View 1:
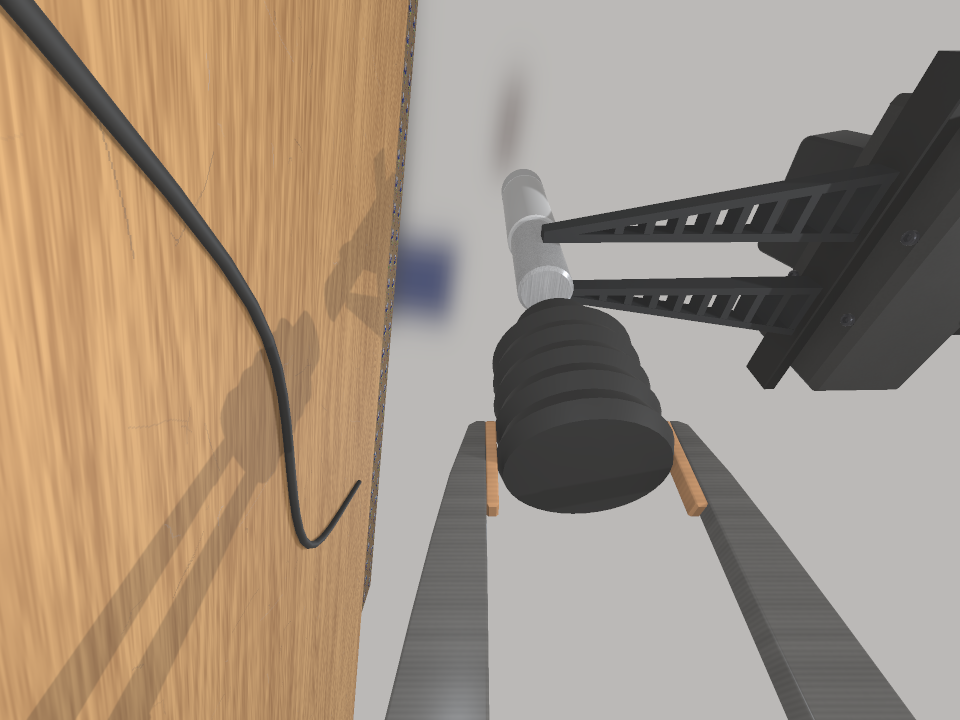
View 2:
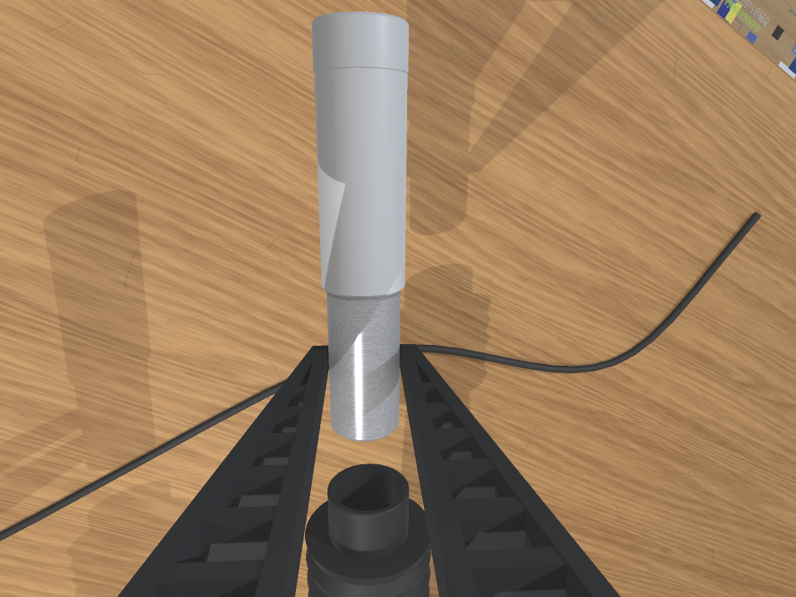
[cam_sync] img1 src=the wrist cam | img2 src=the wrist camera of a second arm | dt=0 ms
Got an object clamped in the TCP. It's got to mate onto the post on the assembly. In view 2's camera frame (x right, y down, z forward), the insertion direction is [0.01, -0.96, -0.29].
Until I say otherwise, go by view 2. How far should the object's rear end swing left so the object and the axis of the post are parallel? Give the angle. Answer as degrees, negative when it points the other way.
0
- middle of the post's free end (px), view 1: (545, 292)
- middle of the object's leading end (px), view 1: (553, 330)
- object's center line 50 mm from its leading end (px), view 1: (585, 469)
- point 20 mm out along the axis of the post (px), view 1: (553, 326)
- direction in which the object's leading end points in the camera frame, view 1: [0.00, -0.66, 0.75]
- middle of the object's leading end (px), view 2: (368, 487)
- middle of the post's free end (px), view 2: (365, 425)
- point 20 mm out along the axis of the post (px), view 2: (365, 484)
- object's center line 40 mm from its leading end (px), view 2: (369, 592)
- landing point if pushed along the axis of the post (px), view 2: (367, 425)
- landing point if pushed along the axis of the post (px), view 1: (545, 294)

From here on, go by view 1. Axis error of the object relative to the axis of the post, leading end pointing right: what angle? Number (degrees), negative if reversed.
0
